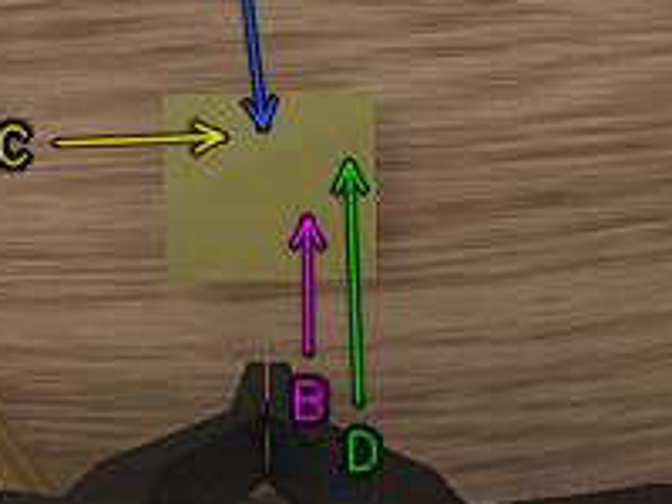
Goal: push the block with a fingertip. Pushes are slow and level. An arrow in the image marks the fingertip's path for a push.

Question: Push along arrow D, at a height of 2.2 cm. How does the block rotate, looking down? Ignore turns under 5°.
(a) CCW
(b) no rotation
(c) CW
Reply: a
